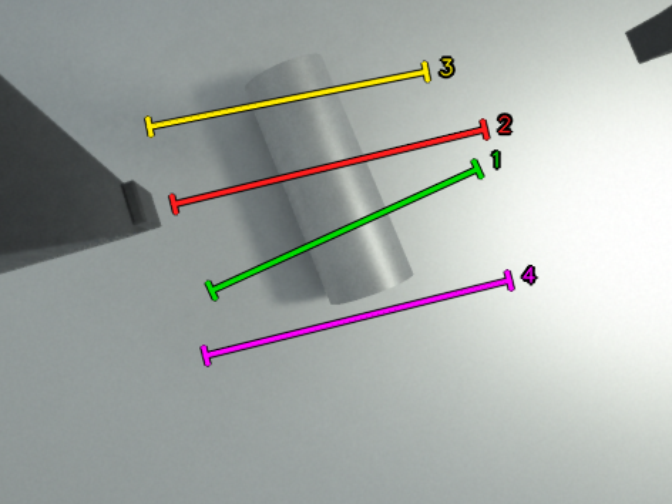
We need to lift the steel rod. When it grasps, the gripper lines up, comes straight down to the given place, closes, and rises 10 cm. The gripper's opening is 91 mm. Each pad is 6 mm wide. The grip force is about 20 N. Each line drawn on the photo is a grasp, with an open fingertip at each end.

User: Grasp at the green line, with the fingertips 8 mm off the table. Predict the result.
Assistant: It's held firmly, and lifts cleanly.
